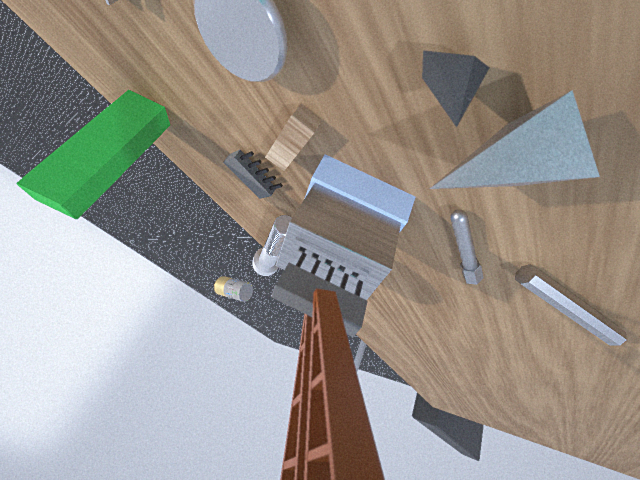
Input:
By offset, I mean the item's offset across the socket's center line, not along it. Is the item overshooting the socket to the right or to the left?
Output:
right
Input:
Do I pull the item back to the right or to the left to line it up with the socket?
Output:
left
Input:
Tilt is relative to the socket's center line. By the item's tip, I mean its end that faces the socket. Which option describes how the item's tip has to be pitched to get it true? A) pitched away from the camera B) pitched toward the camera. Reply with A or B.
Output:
B
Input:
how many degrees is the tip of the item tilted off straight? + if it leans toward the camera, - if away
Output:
-6°
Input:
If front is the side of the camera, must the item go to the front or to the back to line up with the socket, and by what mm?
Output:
To the back, 6.2 mm.
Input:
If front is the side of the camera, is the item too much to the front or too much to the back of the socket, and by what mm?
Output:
Too much to the front, 6.2 mm.
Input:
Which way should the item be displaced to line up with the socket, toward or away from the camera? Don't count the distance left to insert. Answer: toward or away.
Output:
away
